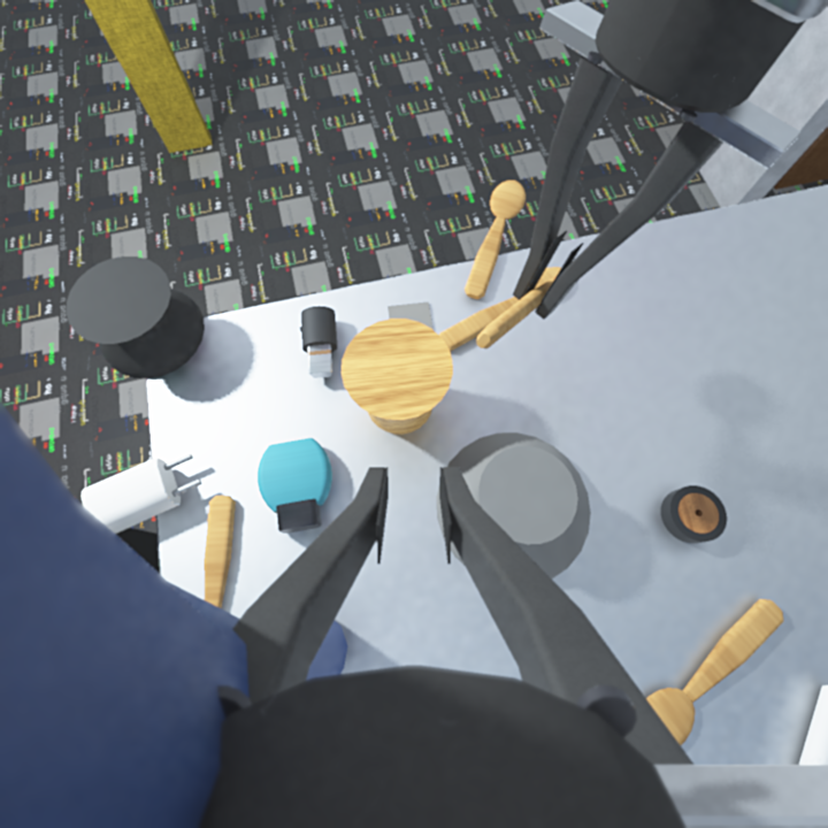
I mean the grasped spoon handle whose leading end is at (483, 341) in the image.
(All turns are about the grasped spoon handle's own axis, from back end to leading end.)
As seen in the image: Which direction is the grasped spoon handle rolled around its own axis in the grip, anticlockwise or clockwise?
clockwise
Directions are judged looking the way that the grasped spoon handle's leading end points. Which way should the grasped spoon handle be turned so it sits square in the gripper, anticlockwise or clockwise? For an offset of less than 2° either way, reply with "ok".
clockwise
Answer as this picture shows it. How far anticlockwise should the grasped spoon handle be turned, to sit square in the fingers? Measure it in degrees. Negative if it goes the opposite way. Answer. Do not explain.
11
